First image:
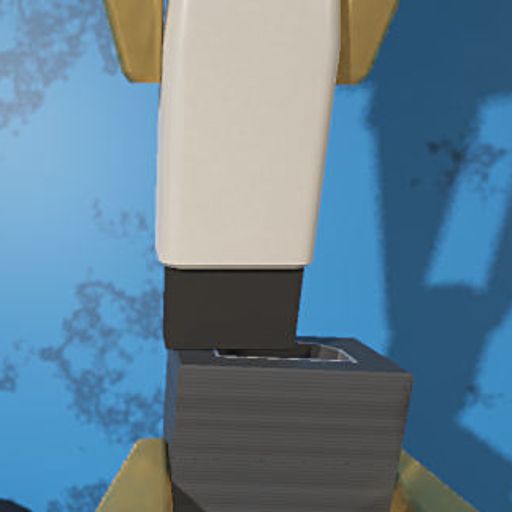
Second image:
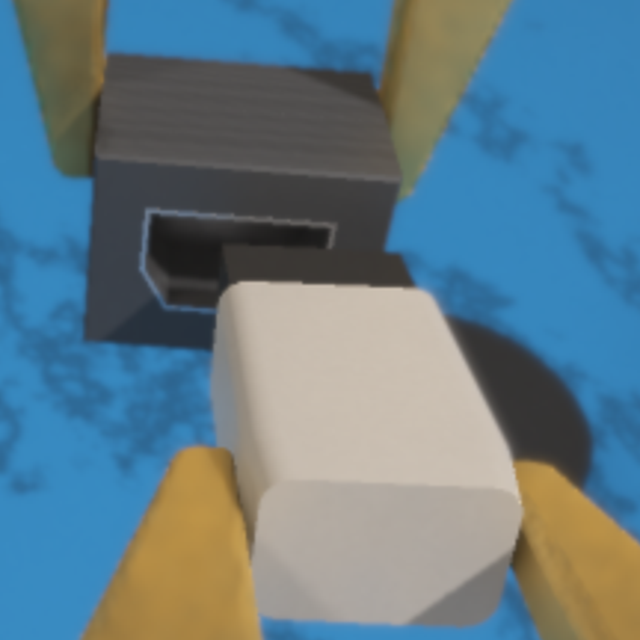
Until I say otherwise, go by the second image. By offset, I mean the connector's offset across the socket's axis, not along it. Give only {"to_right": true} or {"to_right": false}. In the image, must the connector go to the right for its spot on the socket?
{"to_right": false}
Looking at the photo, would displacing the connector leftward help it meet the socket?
Yes
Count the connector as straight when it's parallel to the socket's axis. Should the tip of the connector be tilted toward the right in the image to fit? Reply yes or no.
yes
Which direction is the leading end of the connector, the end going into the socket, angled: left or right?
left
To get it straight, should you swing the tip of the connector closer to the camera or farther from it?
closer
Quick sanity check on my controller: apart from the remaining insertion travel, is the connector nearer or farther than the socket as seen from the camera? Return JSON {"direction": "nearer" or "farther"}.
{"direction": "farther"}
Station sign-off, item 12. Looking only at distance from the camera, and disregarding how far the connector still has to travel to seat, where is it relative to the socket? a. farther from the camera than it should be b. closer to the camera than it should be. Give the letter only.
a
